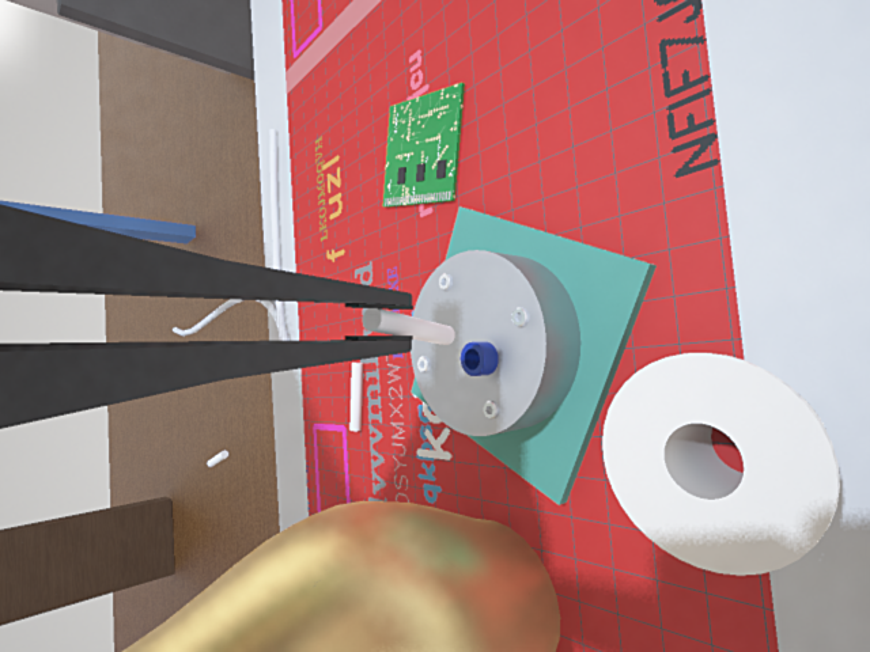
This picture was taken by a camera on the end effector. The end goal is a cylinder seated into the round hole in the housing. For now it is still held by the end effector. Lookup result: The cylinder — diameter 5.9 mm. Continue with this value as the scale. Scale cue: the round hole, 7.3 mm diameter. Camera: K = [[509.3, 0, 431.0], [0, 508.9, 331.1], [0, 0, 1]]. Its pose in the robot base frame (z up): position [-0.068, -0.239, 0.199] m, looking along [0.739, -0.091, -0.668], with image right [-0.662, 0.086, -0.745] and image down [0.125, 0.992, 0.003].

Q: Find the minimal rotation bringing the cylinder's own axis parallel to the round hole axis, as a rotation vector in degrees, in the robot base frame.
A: [-5, 17, 0]
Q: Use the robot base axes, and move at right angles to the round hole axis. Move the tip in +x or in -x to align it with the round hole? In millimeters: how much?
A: 7.7 mm +x
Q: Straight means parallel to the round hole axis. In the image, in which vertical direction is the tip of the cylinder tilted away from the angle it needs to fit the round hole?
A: Down
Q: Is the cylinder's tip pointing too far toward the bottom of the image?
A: Yes
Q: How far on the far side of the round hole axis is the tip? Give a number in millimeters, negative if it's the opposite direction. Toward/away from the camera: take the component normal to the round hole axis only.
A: -7.1
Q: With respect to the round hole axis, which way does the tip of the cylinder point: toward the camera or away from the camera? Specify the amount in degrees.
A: 16 degrees away
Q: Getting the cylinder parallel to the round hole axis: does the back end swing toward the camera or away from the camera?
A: Away
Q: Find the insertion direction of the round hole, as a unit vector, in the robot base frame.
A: [0.00, 0.00, -1.00]
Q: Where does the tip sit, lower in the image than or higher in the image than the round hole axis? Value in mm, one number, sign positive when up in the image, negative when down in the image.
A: 7.8
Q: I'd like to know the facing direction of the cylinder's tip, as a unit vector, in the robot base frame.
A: [0.29, 0.08, -0.95]
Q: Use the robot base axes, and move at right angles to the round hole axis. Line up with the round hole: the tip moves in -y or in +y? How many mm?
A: 7.3 mm +y
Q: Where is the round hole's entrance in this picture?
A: (471, 359)
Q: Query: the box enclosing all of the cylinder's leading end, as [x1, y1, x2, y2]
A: [438, 325, 454, 345]
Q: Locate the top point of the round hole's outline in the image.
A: (471, 348)
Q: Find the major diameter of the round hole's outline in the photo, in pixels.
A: 22
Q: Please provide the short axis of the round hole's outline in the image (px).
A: 16
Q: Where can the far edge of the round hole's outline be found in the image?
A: (464, 359)
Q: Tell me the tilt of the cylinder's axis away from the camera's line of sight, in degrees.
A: 31
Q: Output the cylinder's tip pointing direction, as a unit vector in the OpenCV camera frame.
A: [0.53, 0.12, 0.84]
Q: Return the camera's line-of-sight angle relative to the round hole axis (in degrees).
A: 44
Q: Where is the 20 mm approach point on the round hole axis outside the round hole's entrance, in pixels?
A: (427, 361)
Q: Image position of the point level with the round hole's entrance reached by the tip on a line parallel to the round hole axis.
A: (486, 335)
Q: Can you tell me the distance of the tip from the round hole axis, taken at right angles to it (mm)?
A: 10.6
